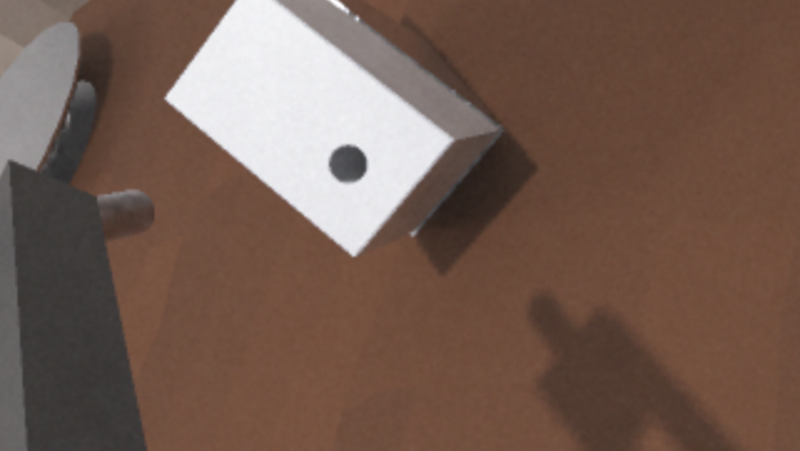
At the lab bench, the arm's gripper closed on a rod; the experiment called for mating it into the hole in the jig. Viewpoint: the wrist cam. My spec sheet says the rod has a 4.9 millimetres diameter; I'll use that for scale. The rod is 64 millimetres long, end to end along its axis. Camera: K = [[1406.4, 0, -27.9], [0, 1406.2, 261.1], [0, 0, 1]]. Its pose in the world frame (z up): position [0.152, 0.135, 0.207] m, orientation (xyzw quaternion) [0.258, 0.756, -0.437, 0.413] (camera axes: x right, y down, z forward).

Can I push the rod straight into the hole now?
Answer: Not yet. Shift the rod 0.6 mm right. Then push it straight in.
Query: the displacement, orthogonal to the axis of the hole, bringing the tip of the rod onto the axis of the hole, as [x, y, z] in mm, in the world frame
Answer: [-0.6, 0.1, -0.2]
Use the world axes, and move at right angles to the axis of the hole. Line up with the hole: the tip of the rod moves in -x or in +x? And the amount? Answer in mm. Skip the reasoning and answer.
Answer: 0.6 mm -x
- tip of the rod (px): (134, 212)
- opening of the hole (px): (348, 164)
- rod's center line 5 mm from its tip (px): (116, 215)
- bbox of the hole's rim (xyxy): [328, 145, 367, 183]
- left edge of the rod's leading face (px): (114, 211)
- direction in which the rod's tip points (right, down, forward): [0.49, -0.11, 0.86]
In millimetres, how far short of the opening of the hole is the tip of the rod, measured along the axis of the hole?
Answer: Unclear from nearly end-on: about 79 to 104 mm. A look from the side would help.
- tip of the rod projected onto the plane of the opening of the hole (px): (344, 166)
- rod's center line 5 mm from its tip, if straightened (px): (116, 216)
